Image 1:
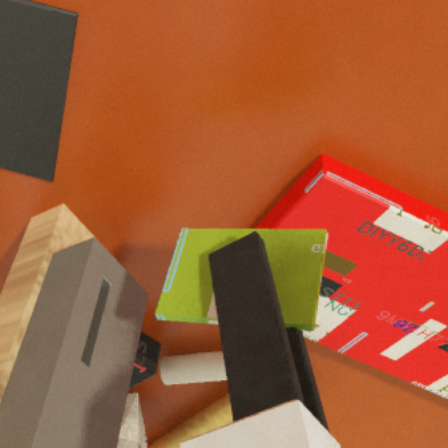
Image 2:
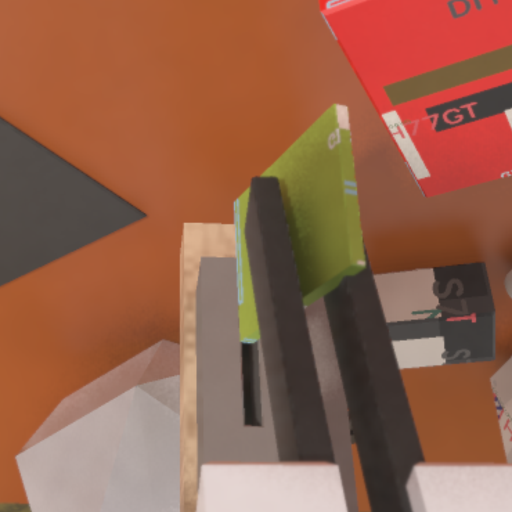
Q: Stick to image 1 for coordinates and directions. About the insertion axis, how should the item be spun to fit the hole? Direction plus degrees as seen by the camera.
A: CW 3°

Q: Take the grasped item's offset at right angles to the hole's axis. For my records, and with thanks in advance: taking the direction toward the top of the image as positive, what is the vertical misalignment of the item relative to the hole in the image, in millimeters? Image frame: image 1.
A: +6 mm

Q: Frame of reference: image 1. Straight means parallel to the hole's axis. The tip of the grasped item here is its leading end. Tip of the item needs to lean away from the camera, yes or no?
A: Yes

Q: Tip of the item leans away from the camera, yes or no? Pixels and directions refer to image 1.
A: No

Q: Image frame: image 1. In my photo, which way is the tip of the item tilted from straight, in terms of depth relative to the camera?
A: Toward the camera

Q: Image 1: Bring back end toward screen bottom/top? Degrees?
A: Toward screen top, 19°

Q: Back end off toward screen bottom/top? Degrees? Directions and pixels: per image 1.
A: Toward screen bottom, 19°
